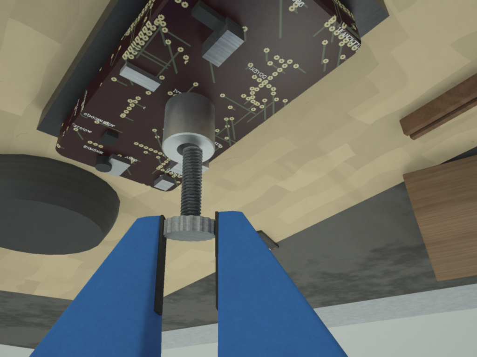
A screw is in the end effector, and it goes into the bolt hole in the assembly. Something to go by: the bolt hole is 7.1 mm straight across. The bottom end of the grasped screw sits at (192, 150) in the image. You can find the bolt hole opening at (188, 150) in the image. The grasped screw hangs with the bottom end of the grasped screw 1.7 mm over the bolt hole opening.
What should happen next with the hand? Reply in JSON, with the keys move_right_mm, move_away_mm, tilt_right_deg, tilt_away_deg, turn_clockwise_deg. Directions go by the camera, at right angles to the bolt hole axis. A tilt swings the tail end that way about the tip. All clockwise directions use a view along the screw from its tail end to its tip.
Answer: {"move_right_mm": -1.3, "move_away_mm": 2.3, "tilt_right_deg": 0, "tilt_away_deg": -12, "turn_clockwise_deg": 0}
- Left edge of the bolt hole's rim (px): (176, 149)
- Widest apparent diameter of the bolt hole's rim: 24 px
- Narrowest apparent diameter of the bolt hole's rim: 14 px
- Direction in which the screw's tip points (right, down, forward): [-0.01, -0.94, 0.35]
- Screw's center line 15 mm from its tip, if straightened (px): (191, 194)
